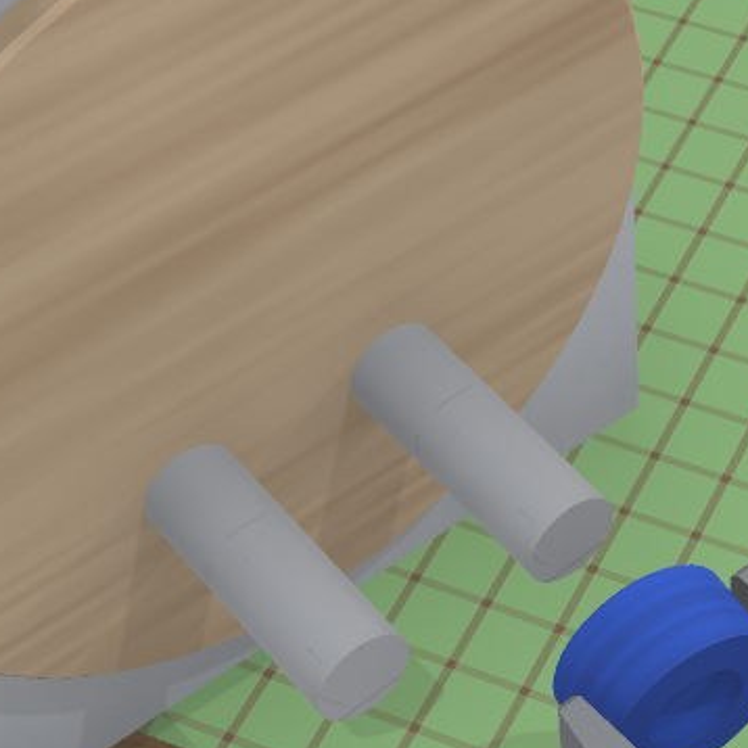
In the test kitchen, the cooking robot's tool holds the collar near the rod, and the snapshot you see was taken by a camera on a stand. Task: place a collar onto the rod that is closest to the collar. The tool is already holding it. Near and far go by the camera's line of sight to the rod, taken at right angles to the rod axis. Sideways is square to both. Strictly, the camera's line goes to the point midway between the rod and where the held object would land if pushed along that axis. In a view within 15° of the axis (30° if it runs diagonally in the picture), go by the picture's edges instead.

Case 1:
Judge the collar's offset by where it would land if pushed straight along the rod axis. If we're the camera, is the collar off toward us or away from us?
away from us
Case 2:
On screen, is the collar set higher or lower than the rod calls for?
lower
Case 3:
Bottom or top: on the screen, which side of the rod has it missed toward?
bottom
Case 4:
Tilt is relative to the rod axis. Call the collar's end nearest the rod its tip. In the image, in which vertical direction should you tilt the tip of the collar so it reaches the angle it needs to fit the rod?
Down
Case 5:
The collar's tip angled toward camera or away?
away
